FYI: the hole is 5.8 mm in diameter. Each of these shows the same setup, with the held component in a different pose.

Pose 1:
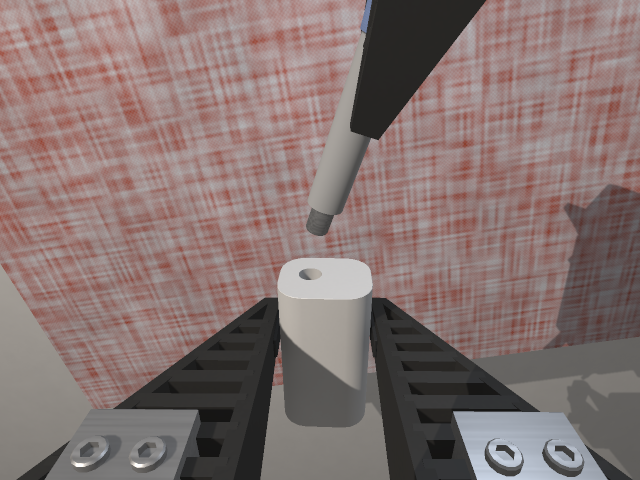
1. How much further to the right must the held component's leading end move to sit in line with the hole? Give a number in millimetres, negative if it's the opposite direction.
-1.7

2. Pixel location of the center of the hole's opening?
(310, 274)

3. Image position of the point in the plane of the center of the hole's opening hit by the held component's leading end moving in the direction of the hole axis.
(317, 274)

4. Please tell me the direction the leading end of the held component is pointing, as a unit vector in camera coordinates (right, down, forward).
[-0.29, 0.77, 0.57]

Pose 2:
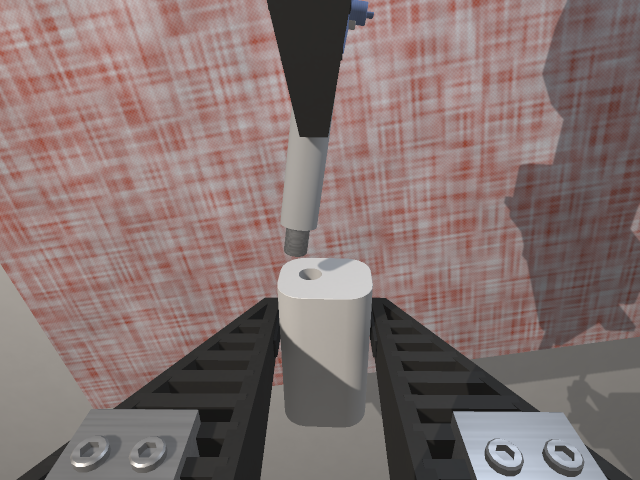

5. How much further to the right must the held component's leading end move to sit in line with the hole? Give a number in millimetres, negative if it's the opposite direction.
3.5

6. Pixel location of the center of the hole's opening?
(310, 274)

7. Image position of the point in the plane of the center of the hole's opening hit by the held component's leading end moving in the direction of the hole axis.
(296, 281)

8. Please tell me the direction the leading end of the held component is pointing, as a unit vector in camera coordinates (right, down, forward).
[-0.13, 0.91, 0.38]

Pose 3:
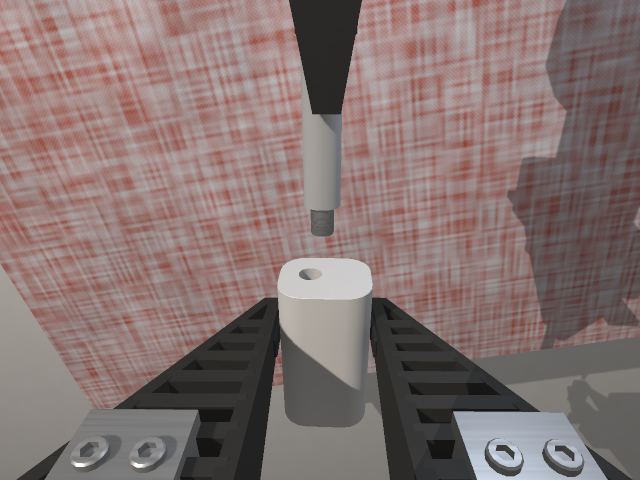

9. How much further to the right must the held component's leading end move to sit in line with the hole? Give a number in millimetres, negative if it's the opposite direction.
-3.0

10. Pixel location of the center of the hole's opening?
(310, 274)

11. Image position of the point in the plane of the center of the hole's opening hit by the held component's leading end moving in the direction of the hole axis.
(322, 274)

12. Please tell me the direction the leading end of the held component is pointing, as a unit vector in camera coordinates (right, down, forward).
[0.01, 0.90, 0.44]

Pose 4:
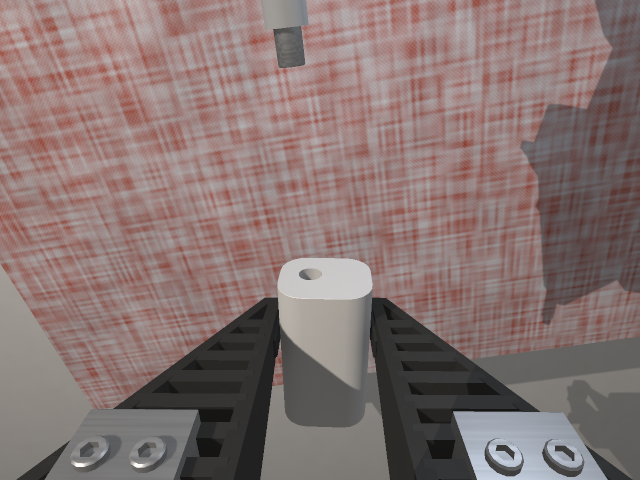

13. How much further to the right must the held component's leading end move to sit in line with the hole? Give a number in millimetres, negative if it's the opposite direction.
2.9

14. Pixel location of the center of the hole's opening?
(310, 274)

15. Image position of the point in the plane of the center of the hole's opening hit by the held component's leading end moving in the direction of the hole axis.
(298, 272)

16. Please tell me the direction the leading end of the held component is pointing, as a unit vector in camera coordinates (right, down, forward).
[0.10, 0.87, 0.48]

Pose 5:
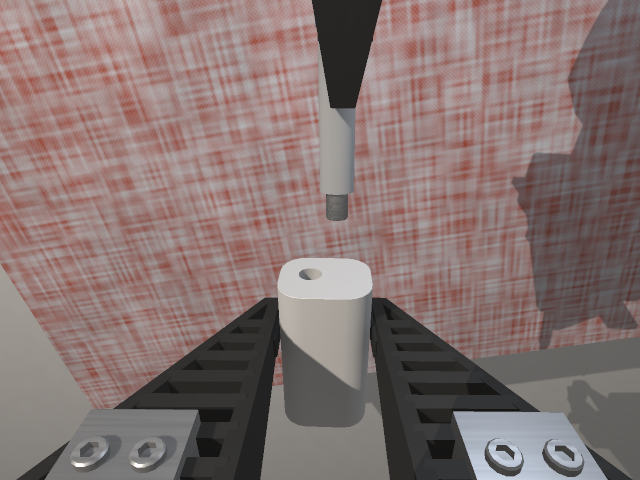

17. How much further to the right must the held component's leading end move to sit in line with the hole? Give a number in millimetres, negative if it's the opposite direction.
-6.7

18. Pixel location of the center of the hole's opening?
(310, 274)

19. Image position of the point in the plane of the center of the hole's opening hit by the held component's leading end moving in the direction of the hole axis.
(336, 260)

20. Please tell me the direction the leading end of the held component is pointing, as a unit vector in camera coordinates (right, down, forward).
[0.01, 0.93, 0.36]
